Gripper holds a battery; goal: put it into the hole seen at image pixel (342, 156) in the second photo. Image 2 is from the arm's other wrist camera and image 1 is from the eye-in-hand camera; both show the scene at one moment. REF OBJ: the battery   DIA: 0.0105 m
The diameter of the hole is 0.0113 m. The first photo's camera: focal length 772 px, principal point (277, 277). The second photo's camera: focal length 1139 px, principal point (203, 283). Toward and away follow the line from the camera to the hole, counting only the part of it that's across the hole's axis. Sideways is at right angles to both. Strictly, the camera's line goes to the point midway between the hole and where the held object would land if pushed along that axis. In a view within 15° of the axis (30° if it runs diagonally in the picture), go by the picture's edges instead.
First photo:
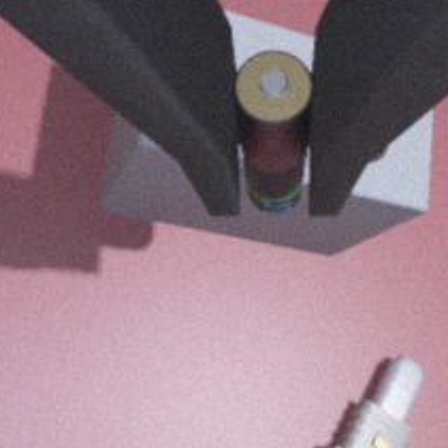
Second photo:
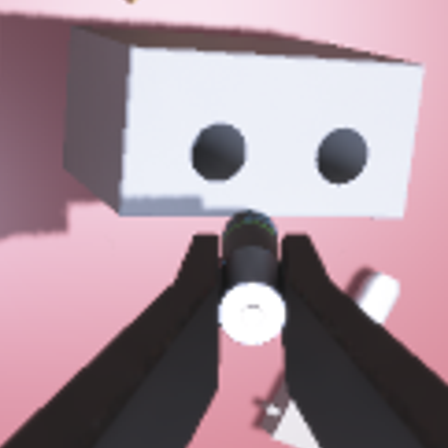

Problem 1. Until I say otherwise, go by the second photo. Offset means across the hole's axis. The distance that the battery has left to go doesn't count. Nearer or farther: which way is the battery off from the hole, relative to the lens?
Nearer
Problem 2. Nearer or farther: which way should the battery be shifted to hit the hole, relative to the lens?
Farther
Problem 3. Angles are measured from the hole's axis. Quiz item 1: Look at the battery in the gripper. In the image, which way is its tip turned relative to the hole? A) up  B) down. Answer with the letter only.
A
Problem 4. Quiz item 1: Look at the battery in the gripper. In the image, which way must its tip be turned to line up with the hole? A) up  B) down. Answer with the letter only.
B
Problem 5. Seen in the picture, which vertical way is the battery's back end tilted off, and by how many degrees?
Down, 11°
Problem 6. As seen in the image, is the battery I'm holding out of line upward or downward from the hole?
downward
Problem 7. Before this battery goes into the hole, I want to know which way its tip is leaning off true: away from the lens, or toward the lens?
Away from the lens
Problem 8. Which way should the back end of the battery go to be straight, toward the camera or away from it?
Away from the camera, by 19°.
